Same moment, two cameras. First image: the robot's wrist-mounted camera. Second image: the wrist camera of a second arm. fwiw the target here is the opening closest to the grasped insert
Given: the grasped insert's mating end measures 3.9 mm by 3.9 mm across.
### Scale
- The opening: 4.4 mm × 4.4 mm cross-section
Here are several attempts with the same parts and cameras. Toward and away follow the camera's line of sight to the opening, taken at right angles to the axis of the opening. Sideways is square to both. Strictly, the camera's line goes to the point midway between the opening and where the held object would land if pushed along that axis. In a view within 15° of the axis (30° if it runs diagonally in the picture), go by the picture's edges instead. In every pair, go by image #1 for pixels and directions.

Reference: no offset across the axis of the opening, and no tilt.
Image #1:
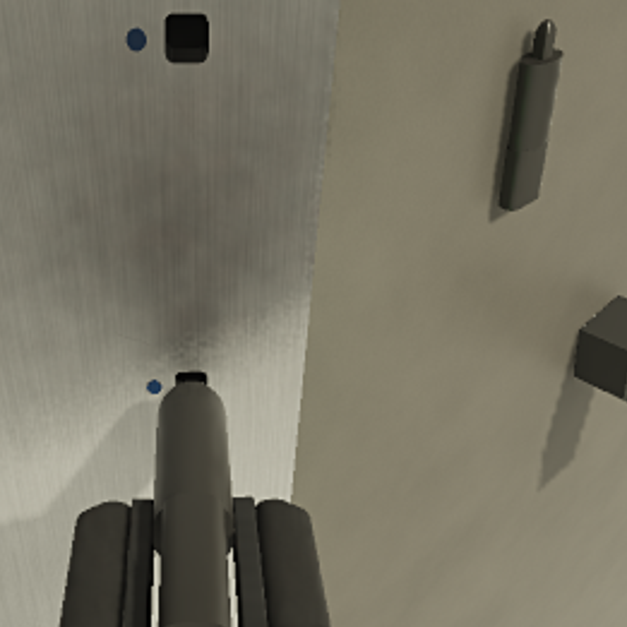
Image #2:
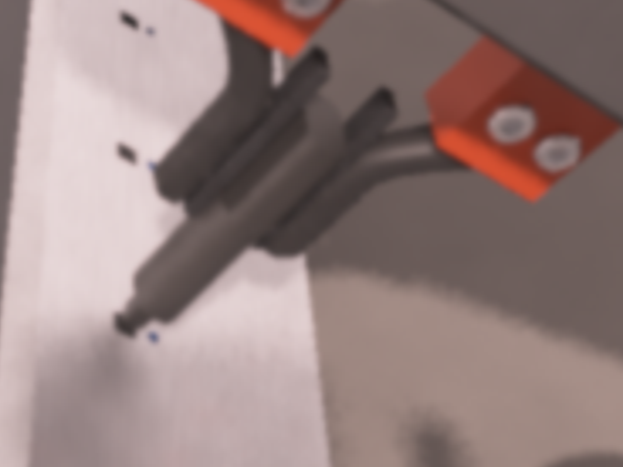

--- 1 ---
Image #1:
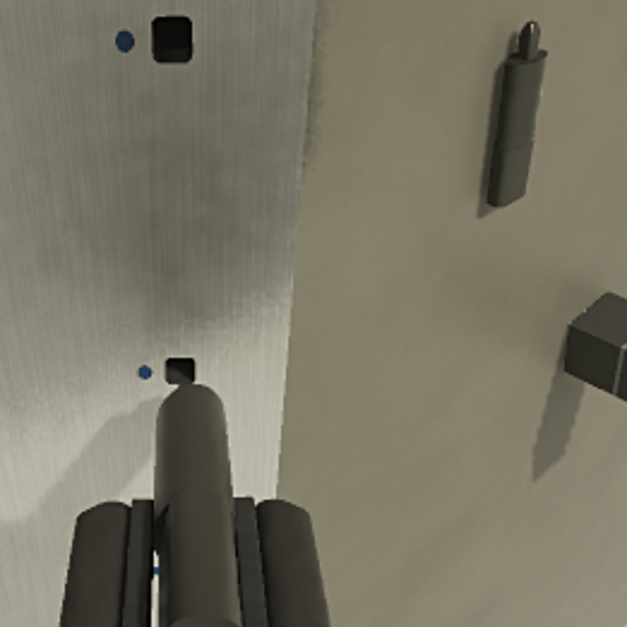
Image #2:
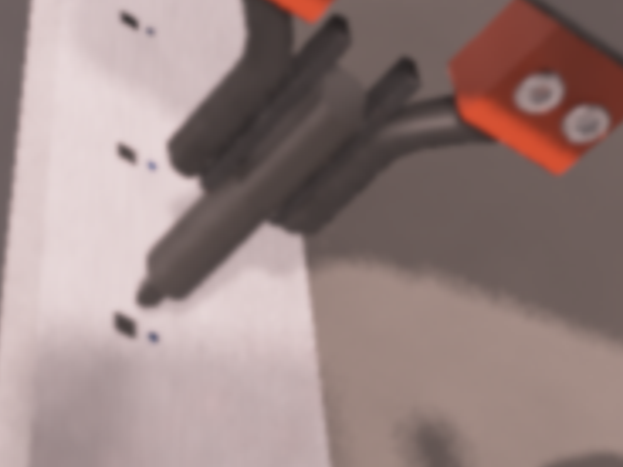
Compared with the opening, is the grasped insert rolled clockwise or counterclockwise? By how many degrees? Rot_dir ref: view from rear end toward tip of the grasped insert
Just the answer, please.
11 degrees clockwise

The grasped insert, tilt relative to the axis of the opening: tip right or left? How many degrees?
1 degree left

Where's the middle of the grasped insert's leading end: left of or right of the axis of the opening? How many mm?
1 mm right

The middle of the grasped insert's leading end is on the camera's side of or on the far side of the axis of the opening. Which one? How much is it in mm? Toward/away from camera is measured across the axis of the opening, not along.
1 mm to the camera's side

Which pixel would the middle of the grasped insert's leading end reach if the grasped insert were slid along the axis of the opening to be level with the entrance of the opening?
[189, 367]

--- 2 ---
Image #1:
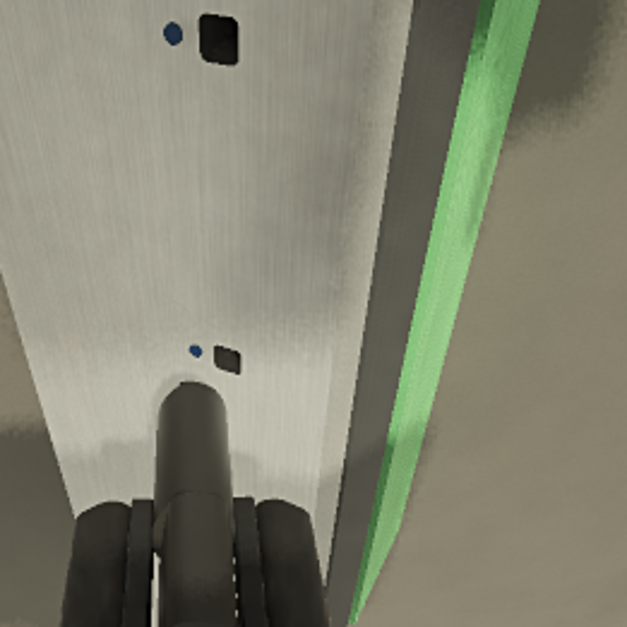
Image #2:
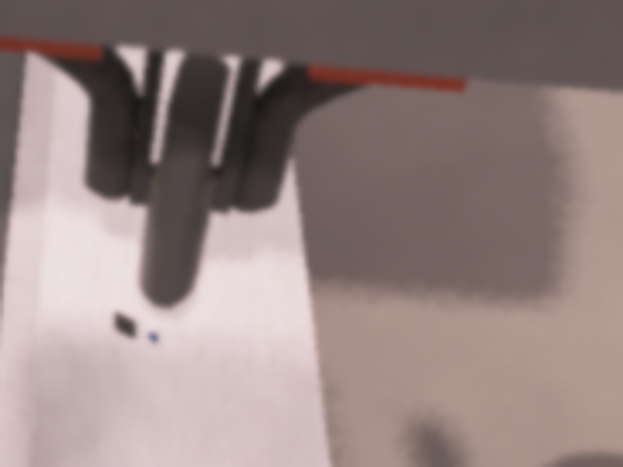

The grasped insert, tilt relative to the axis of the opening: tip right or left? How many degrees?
20 degrees left

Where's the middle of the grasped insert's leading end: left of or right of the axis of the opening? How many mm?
2 mm left

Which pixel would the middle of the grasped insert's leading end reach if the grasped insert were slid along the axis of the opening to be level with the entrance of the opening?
[215, 355]

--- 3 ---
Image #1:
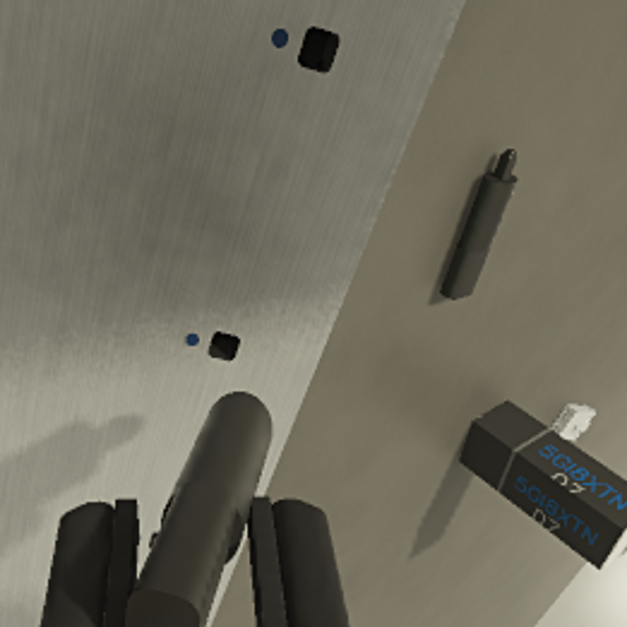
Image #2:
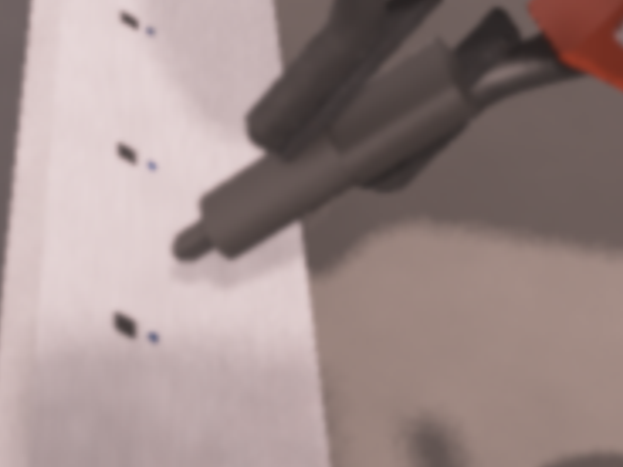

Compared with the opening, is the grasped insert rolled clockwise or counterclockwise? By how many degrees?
8 degrees counterclockwise

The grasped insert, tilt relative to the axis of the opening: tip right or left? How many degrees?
14 degrees right

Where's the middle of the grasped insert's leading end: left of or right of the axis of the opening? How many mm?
2 mm right

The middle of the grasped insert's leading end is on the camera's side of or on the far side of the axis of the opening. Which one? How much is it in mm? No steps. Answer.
1 mm to the far side

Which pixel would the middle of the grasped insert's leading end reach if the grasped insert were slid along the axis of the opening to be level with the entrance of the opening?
[239, 349]

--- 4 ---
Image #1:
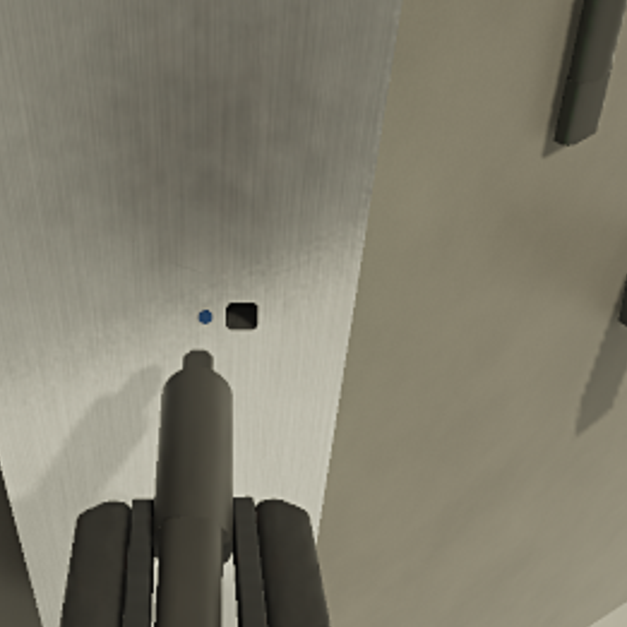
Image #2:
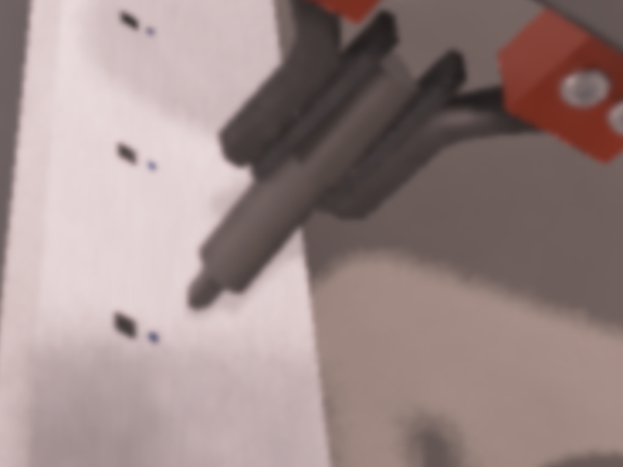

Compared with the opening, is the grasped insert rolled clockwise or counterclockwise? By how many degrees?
0 degrees

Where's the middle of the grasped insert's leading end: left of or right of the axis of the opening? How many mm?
6 mm left

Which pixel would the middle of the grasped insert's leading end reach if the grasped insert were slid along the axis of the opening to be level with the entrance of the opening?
[200, 316]

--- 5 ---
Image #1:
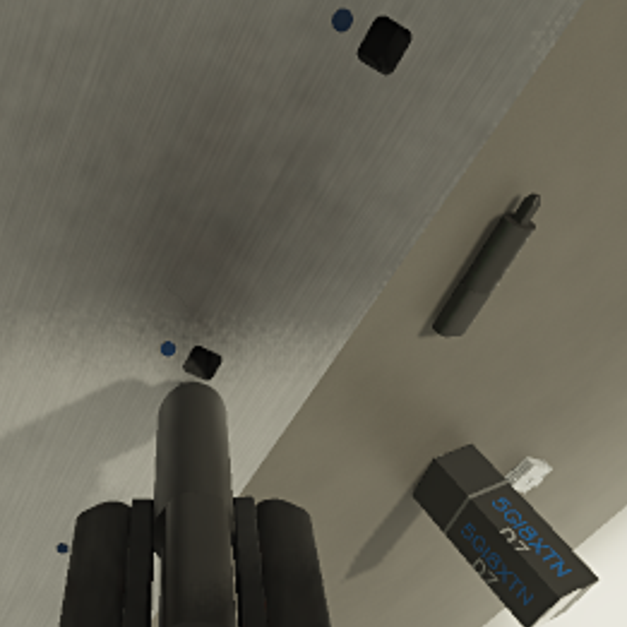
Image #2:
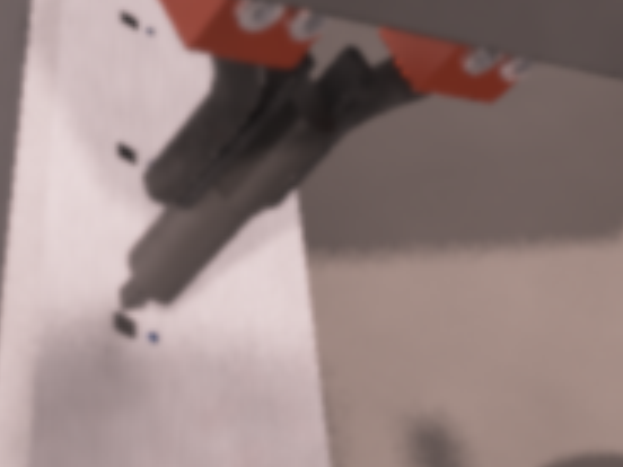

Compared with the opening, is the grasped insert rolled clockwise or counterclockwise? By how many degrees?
20 degrees counterclockwise

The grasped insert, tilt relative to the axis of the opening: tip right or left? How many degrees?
2 degrees left

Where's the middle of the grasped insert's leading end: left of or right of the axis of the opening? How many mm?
1 mm left

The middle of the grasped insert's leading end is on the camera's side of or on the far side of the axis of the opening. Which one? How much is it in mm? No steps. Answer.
4 mm to the far side

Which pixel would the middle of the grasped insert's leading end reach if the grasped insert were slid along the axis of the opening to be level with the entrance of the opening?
[191, 386]
